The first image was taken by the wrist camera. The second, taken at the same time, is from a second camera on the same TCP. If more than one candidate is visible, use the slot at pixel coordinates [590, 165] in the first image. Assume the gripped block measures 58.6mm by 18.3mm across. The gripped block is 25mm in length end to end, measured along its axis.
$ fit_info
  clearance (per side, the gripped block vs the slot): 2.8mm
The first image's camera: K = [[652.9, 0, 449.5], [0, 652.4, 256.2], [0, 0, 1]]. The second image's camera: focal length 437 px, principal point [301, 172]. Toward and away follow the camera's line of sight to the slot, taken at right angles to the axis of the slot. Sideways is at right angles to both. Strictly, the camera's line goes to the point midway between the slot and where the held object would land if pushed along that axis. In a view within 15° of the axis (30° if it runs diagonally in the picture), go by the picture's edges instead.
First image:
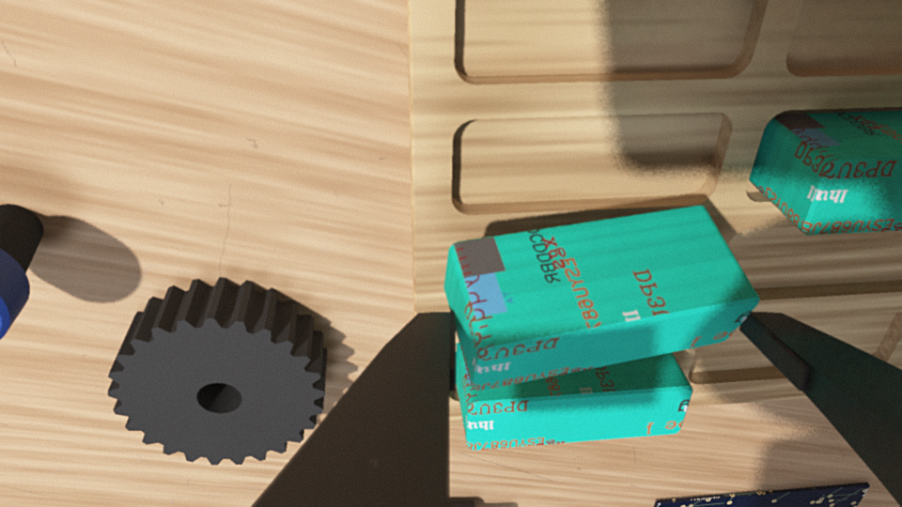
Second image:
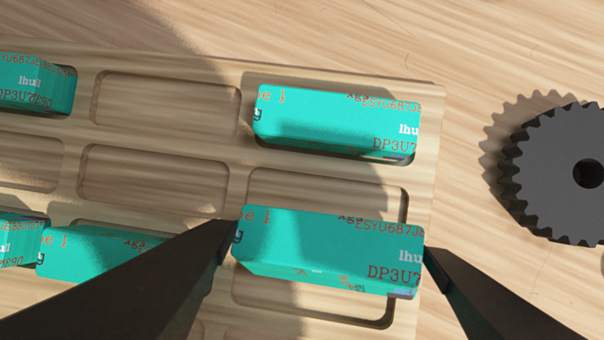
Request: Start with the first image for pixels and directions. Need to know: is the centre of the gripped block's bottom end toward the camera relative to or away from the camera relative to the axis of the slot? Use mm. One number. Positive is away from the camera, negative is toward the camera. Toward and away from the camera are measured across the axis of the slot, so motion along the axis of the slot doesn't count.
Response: 7
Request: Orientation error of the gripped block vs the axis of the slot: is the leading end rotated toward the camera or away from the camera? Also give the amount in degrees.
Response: Toward, 21°
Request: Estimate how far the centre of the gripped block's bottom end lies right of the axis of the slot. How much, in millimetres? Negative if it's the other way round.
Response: -12
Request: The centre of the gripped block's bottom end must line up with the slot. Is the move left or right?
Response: Right
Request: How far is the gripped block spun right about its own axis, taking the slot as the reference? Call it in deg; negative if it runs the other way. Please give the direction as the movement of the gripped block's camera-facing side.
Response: 0
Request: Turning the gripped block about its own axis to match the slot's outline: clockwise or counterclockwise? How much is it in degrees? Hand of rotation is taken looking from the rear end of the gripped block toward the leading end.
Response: 0°
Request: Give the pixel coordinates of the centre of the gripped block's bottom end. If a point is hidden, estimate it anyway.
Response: [573, 246]
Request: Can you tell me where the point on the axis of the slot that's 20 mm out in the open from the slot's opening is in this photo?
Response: [619, 209]
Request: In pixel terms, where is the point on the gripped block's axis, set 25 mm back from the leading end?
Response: [616, 344]
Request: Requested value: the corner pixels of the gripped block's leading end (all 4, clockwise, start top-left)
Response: [451, 242], [703, 204], [675, 249], [445, 287]
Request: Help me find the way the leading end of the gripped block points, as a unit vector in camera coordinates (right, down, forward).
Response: [-0.24, -0.80, 0.55]
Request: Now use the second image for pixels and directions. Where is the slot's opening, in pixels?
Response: [313, 286]
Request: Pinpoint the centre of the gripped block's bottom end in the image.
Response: [333, 261]
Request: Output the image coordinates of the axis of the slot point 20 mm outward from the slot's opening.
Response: [309, 297]
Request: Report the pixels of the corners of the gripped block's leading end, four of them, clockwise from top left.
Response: [263, 228], [417, 250], [413, 299], [252, 272]
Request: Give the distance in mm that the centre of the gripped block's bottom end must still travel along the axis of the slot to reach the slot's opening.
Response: 14 mm
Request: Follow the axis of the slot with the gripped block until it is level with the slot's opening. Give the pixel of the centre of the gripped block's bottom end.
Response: [334, 257]
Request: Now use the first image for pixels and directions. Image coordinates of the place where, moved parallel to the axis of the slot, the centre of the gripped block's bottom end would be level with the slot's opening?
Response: [557, 213]
